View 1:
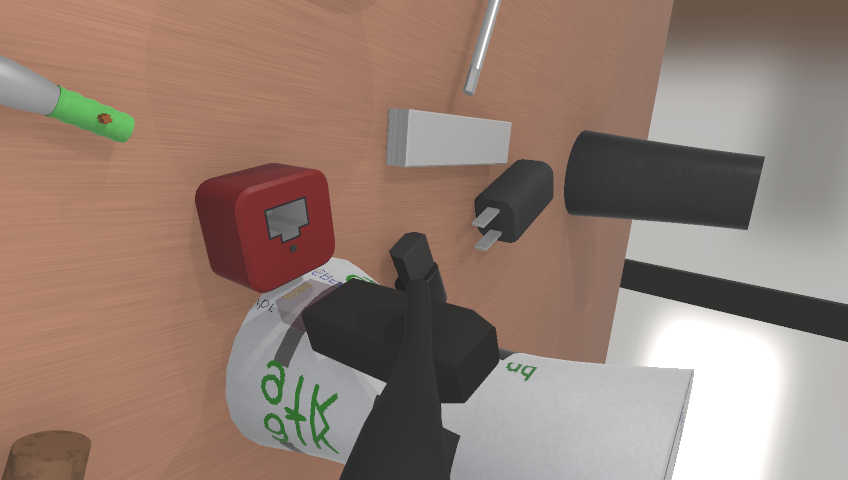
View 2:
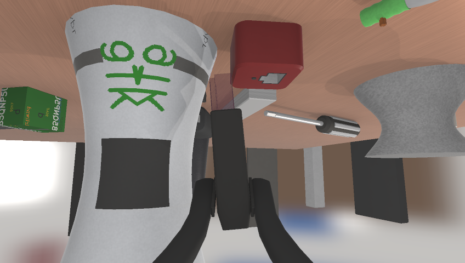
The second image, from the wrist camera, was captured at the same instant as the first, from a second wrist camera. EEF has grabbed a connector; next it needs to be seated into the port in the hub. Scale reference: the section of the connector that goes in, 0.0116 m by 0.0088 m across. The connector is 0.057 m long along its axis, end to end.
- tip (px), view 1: [296, 299]
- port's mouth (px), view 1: [287, 217]
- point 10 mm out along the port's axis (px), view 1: [314, 224]
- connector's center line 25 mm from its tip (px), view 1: [362, 322]
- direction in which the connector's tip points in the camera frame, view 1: [-0.77, -0.13, 0.62]
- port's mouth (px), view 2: [273, 78]
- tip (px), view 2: [223, 79]
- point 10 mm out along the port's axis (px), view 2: [274, 101]
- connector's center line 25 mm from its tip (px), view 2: [228, 139]
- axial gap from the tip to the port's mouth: 2 mm
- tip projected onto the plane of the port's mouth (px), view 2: [223, 74]
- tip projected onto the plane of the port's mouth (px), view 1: [291, 297]
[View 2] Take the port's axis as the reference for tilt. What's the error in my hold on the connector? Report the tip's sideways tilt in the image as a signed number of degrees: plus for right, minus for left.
-5°
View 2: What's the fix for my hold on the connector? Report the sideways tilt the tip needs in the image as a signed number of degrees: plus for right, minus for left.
5°
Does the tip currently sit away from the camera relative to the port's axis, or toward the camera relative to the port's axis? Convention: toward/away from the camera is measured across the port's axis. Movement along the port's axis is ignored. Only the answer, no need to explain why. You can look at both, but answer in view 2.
toward
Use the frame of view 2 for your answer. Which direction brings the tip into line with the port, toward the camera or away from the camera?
away
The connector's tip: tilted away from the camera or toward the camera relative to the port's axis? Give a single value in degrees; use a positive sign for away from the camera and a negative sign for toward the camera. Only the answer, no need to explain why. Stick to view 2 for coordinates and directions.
2
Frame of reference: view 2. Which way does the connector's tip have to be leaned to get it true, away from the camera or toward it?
Toward
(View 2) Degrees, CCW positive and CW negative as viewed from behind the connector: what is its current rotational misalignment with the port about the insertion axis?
6°
